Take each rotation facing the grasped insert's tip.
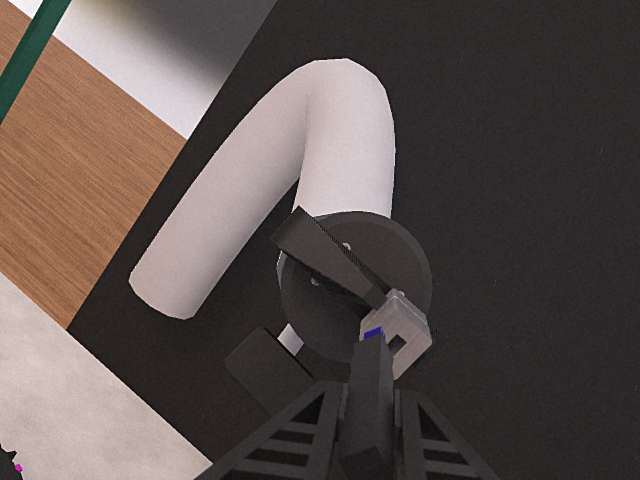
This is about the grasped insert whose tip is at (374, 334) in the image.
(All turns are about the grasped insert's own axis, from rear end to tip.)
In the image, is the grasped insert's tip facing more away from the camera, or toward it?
Away
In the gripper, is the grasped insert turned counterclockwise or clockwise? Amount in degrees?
30° clockwise
